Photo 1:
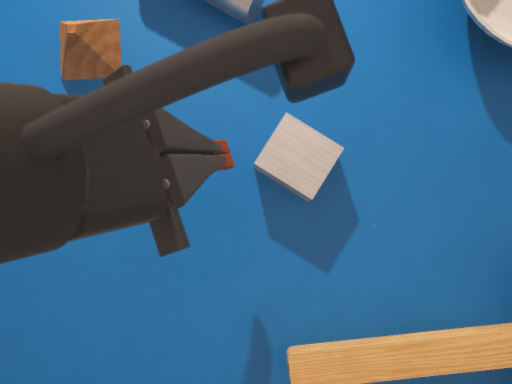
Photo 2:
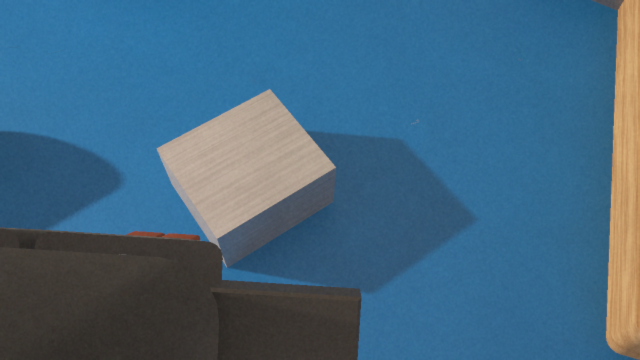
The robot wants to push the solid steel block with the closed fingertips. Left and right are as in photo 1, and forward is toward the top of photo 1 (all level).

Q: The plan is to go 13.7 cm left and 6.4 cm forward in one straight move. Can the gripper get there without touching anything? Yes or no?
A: Yes
